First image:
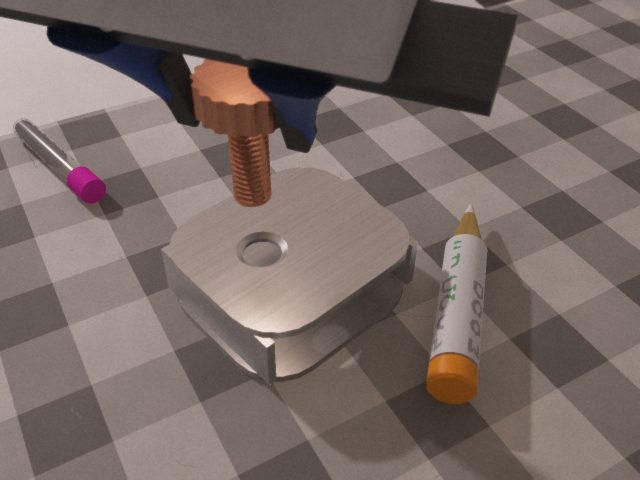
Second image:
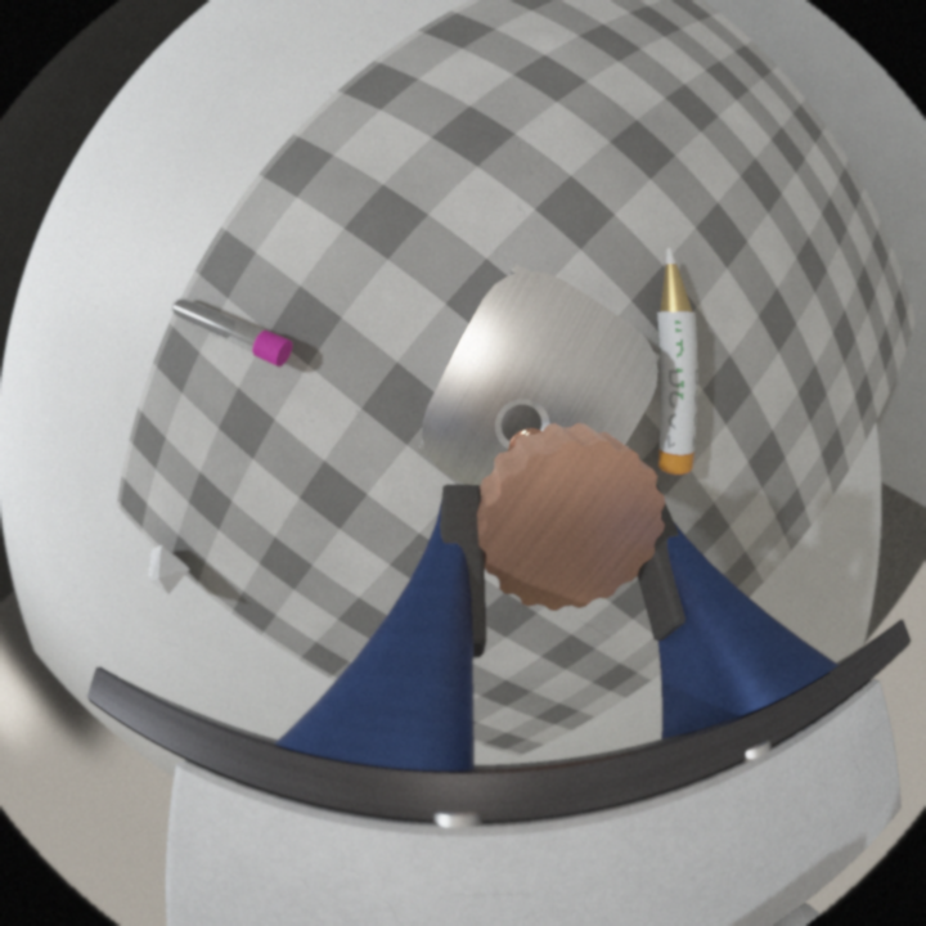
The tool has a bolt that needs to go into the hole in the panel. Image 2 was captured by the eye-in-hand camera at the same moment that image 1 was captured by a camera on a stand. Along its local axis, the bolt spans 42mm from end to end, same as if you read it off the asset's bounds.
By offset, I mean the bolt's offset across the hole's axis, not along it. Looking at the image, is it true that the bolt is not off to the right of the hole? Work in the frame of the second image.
Yes

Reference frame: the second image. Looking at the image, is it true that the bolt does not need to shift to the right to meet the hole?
No

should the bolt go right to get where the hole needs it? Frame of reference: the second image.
yes

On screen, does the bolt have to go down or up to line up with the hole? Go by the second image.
Up
